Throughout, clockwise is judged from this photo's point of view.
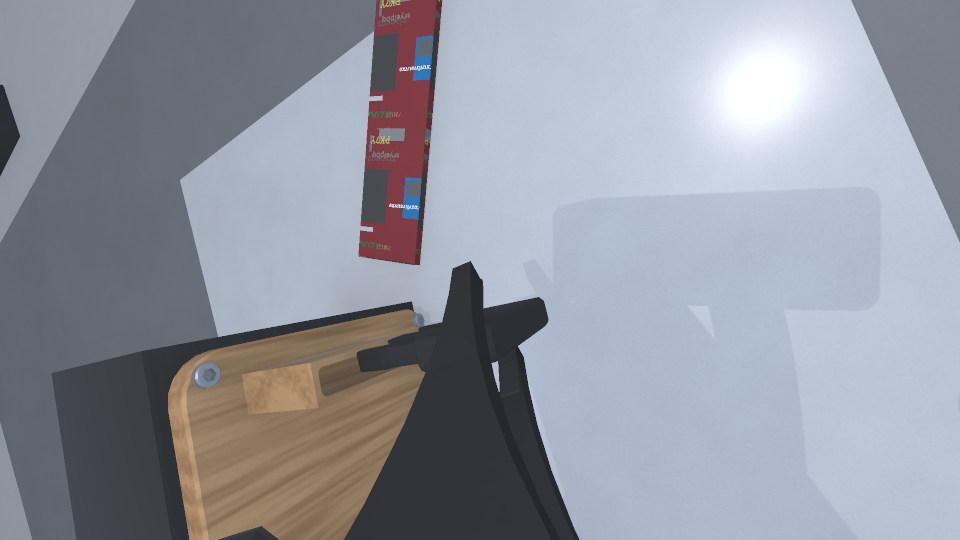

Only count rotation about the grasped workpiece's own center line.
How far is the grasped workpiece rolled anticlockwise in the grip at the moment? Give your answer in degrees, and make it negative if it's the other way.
-31
